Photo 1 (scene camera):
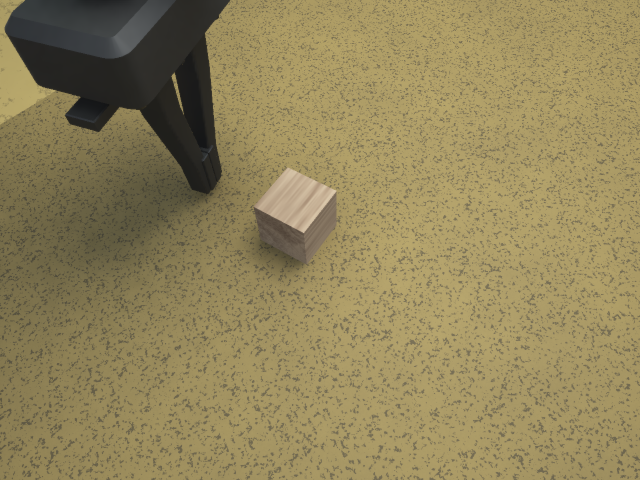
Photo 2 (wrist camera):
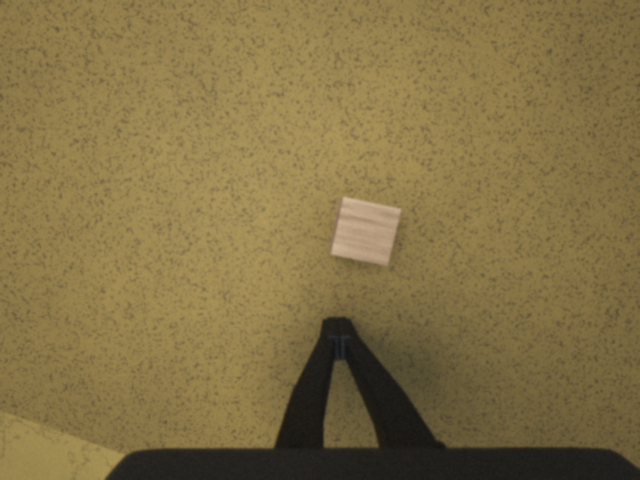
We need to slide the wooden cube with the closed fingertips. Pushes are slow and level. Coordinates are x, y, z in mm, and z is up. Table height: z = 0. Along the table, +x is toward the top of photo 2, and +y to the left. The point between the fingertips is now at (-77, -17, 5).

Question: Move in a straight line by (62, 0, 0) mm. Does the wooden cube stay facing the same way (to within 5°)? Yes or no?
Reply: No

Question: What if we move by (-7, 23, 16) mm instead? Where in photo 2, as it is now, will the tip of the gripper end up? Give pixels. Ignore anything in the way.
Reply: (303, 348)
